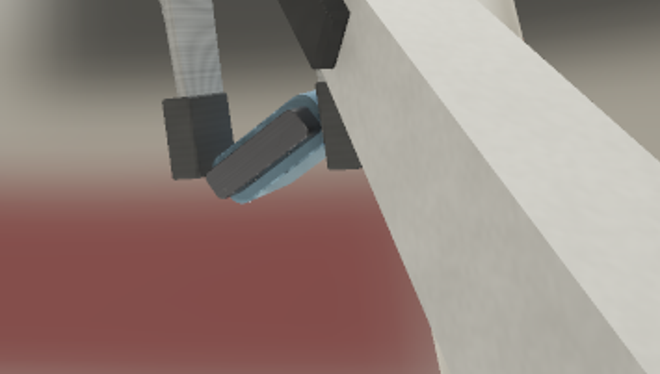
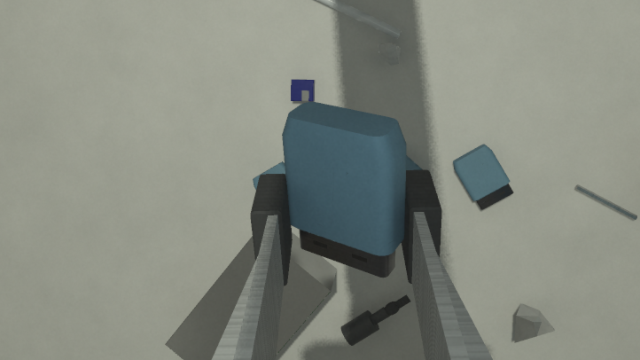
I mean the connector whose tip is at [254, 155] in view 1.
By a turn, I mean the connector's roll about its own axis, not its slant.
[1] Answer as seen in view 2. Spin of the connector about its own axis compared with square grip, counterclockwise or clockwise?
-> clockwise
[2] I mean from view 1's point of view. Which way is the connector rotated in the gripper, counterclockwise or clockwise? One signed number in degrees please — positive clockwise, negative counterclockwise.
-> -30
